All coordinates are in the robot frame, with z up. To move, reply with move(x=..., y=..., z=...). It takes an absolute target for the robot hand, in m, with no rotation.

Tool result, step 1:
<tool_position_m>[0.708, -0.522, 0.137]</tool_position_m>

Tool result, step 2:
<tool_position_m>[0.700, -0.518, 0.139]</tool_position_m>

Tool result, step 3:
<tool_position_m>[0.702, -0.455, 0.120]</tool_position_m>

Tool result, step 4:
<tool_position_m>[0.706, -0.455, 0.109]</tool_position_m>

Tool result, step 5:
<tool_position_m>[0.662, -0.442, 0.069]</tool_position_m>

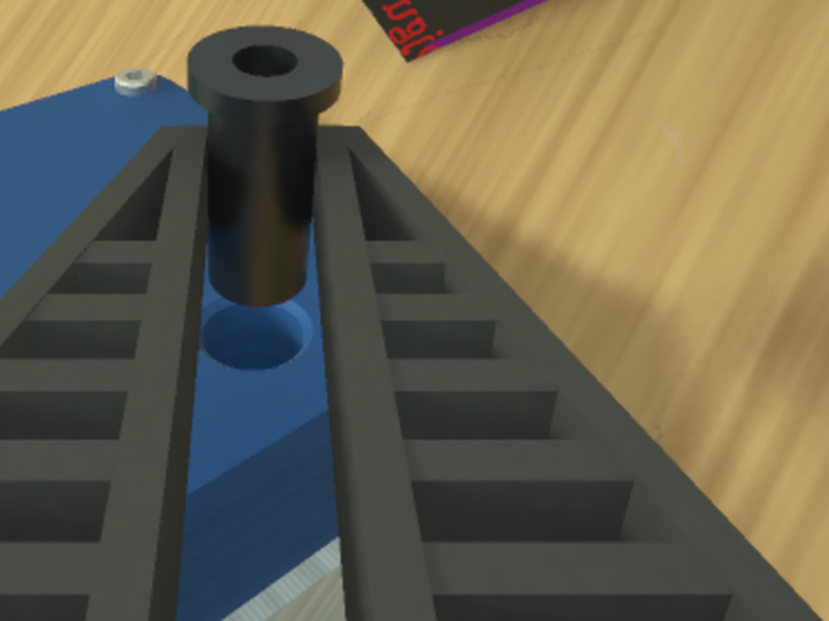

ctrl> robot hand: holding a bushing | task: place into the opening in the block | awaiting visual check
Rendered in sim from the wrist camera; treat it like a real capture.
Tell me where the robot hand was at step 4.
[0.706, -0.455, 0.109]
